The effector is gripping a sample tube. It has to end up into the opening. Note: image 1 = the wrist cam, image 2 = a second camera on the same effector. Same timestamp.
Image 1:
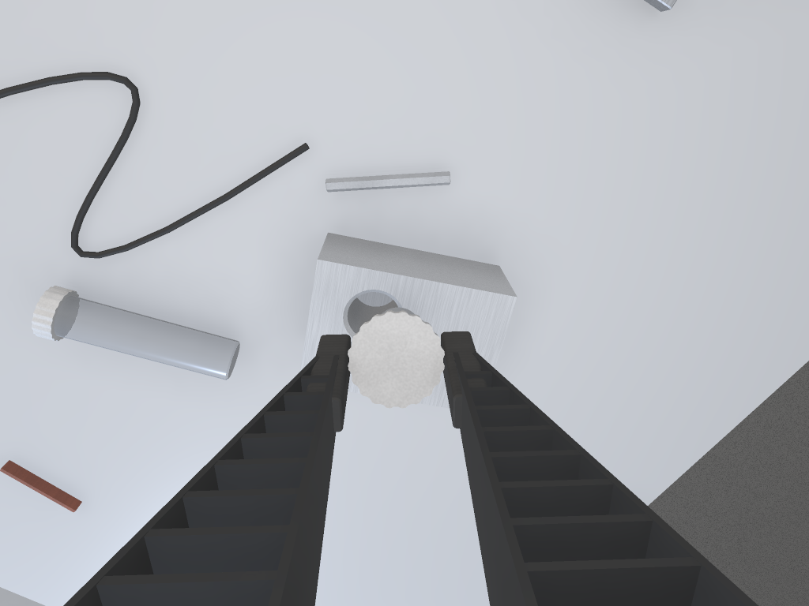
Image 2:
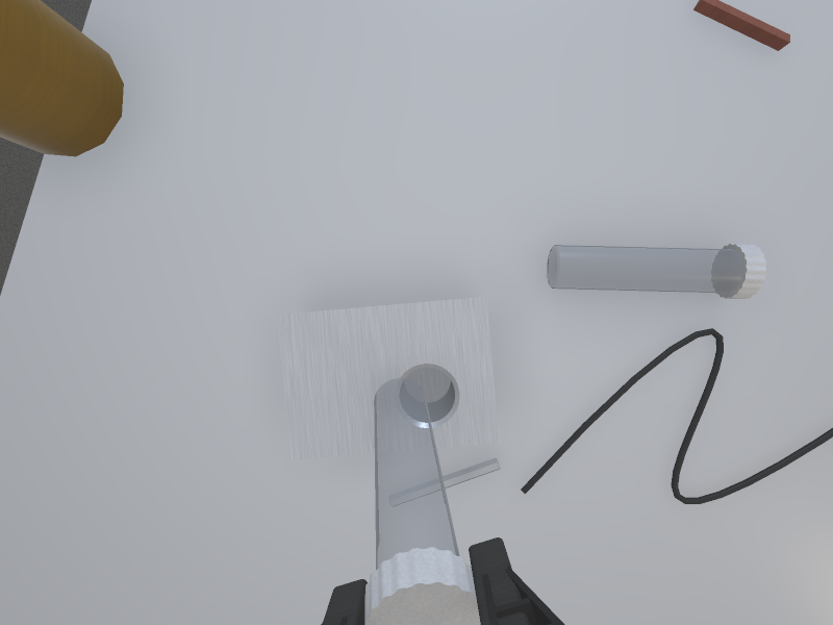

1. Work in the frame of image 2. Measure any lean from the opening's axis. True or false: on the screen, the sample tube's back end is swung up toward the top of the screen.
False

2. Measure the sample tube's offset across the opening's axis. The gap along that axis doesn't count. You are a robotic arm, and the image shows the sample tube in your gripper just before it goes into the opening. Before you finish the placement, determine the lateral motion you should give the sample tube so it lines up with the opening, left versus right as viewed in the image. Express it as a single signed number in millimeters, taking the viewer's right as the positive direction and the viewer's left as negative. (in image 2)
+12.3 mm

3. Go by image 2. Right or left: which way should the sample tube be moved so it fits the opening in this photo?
right

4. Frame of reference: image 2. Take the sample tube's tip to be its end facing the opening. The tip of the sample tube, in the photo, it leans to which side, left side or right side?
left

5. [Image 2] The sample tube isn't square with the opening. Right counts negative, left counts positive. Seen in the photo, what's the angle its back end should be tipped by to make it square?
7°
